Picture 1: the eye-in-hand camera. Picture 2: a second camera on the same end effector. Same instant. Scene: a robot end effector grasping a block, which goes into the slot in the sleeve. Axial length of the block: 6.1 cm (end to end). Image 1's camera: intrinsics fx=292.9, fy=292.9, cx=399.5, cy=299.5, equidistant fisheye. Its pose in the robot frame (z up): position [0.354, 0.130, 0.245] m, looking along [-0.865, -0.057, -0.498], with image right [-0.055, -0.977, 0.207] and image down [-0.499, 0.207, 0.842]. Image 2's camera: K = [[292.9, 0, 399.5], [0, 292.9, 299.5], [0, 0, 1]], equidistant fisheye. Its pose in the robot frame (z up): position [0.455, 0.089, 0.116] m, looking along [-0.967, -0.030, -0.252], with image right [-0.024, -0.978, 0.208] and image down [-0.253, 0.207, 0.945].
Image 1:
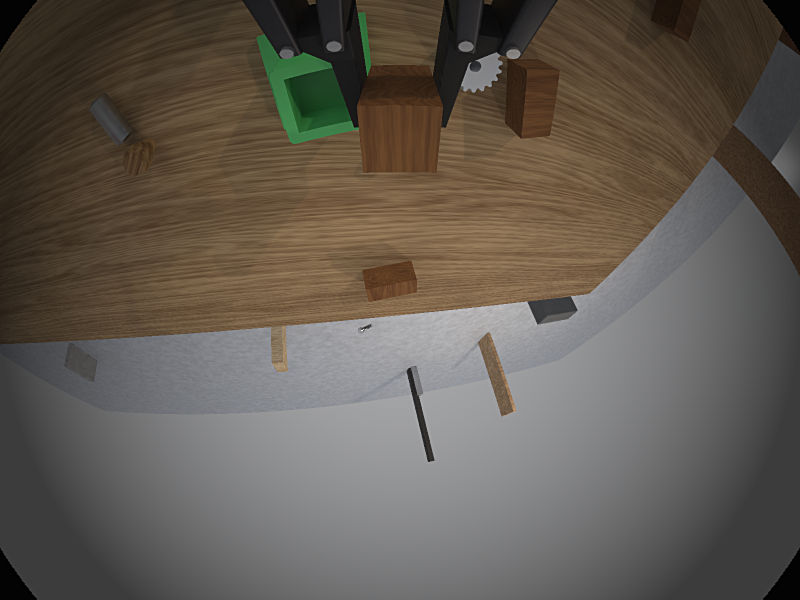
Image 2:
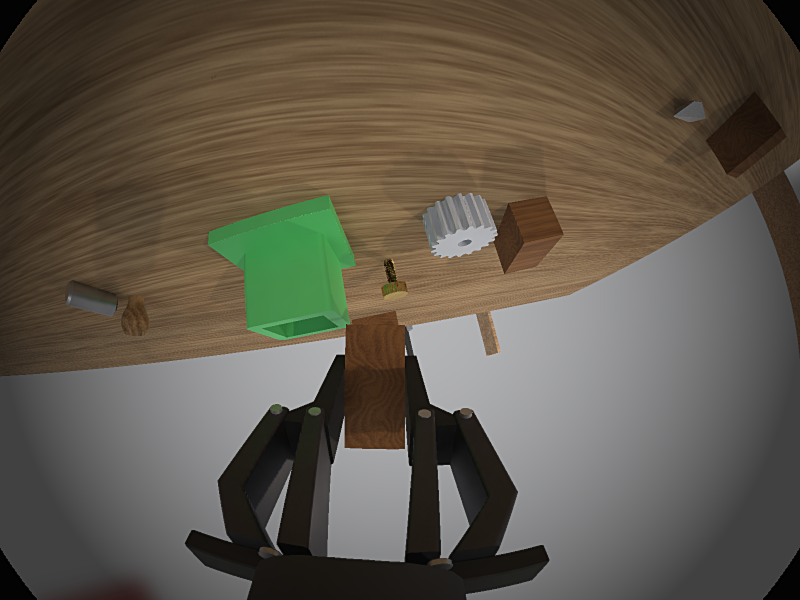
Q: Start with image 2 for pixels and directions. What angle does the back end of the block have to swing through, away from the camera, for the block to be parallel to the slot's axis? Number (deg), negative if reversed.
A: -2
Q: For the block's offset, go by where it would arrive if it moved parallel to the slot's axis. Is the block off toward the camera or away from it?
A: toward
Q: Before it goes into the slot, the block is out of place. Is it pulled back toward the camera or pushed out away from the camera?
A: Pulled back
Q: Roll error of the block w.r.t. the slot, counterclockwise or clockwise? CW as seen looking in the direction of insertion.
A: Clockwise
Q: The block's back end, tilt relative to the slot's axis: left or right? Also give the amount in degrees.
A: 12° left
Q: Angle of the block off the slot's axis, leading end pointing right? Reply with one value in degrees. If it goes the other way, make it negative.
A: 12
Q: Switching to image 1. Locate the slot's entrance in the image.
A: [322, 99]
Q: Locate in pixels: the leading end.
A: [400, 89]
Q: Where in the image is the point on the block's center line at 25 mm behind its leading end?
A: [400, 105]
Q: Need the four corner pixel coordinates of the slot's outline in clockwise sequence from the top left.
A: [283, 79], [349, 64], [357, 119], [299, 132]
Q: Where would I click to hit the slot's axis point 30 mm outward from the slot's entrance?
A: [322, 119]
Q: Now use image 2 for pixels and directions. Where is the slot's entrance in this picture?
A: [302, 327]
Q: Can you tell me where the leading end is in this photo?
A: [376, 329]
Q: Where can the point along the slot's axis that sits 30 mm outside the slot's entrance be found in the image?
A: [311, 380]
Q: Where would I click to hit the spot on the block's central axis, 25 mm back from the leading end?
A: [376, 375]
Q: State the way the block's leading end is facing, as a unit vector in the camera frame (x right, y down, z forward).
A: [0.00, -0.97, 0.26]
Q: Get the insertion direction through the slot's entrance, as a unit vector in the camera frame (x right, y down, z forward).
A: [-0.21, -0.95, 0.25]
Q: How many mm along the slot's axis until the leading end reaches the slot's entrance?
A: 9.4 mm
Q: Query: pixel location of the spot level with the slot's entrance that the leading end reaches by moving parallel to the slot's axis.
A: [373, 312]
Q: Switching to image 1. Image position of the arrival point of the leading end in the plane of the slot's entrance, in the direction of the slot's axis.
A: [396, 84]
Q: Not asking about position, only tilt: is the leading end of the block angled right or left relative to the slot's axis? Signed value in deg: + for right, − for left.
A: 12
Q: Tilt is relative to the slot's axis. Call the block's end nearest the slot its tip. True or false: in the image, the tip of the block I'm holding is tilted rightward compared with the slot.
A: True
